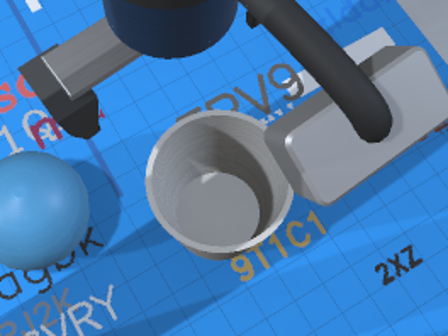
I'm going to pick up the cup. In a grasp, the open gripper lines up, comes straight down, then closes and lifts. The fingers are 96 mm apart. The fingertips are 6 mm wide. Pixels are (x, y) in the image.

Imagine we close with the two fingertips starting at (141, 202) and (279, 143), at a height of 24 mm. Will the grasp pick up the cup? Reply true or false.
true
